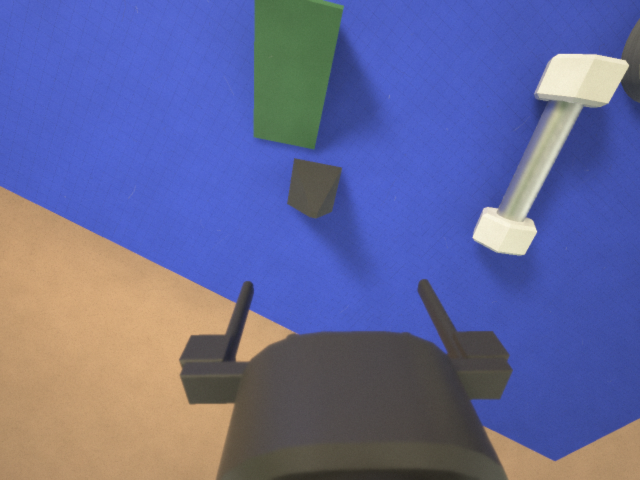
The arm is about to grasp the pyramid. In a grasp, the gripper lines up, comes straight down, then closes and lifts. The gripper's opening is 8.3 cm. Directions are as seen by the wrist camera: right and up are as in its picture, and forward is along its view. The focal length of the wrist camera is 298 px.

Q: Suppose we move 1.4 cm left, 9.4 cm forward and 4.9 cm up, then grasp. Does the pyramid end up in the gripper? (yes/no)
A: yes

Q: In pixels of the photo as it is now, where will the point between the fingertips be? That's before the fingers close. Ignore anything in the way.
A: (313, 209)

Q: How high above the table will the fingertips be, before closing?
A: 5.3 cm

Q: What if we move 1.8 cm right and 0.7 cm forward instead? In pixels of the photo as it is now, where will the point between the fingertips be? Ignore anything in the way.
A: (369, 284)

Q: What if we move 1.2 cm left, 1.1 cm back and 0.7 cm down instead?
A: (310, 305)

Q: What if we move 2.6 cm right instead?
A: (387, 286)

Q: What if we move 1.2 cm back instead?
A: (337, 291)

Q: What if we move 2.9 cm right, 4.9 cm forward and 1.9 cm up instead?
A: (374, 247)

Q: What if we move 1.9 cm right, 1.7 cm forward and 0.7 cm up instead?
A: (368, 269)
